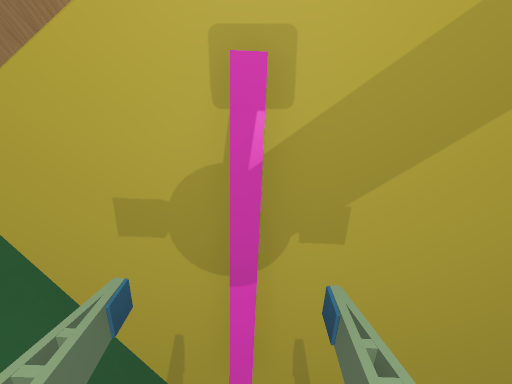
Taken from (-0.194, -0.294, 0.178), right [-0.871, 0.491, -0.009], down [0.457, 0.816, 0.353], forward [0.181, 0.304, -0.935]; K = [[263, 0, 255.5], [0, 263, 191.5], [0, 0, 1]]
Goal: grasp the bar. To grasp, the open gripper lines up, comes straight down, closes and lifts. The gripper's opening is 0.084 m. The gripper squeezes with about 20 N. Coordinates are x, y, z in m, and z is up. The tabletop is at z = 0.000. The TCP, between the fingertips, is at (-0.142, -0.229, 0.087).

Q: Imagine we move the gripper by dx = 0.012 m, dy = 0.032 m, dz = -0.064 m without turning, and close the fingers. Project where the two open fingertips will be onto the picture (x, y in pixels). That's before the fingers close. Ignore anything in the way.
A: (187, 267) and (305, 271)

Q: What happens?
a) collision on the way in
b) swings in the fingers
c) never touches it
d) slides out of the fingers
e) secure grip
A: c

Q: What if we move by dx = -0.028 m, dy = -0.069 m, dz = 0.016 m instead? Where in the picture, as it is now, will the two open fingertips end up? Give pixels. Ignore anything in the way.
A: (25, 120) and (325, 132)

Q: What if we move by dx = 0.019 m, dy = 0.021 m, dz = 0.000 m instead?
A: (128, 339) and (305, 345)

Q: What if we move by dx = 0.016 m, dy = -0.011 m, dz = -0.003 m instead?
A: (90, 284) and (279, 291)

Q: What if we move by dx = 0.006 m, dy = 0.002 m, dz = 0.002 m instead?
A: (122, 303) and (314, 310)

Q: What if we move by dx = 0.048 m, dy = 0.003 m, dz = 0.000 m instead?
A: (54, 336) and (232, 342)

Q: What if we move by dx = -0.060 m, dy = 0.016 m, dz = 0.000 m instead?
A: (271, 262) and (474, 270)
